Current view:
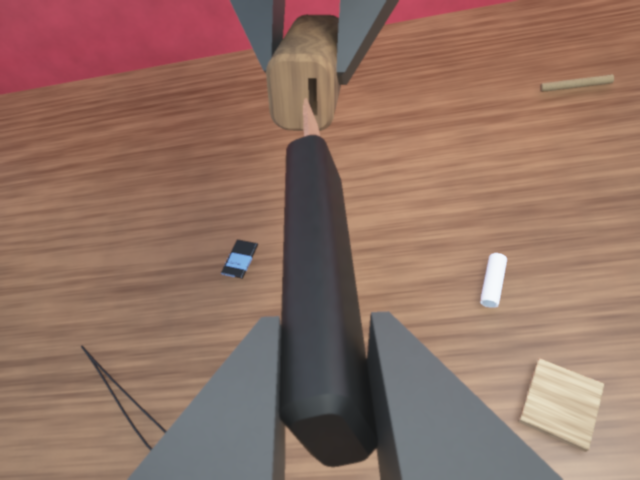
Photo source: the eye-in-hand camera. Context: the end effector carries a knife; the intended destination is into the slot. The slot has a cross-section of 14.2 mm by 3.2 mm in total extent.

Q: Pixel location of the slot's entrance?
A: (312,97)
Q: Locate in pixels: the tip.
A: (311,111)
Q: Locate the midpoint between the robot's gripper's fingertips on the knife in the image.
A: (325,341)
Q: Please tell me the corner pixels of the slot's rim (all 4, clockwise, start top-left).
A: (307,77), (316,78), (317,115), (309,115)
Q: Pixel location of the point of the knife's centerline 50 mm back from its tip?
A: (315,189)
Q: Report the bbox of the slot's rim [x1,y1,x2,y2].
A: [307, 77, 317, 115]
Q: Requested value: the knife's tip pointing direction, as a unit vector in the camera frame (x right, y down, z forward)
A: [-0.04, -0.65, 0.76]
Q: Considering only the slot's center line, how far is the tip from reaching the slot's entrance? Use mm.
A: 6 mm
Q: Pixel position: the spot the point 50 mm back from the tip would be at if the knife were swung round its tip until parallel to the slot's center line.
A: (286,187)
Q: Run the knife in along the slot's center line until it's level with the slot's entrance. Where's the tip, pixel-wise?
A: (313,105)
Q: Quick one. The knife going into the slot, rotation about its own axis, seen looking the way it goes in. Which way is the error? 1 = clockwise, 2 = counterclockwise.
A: 2
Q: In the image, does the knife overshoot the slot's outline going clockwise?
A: No.
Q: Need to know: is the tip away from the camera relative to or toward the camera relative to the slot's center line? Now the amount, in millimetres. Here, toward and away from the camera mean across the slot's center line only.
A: Away, 3 mm
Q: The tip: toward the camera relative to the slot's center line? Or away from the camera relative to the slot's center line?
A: Away
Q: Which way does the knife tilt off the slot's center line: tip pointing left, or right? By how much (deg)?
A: Left, 9 degrees
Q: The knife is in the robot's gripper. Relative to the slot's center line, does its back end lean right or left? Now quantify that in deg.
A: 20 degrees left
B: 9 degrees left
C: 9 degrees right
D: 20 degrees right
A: C
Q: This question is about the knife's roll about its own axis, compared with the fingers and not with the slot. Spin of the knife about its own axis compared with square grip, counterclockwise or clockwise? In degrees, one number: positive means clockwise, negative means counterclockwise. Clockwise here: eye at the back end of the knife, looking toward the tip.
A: -19
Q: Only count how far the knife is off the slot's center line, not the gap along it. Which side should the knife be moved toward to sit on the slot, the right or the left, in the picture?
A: left
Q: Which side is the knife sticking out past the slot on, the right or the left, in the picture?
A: right
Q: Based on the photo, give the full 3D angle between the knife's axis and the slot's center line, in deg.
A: 10 degrees
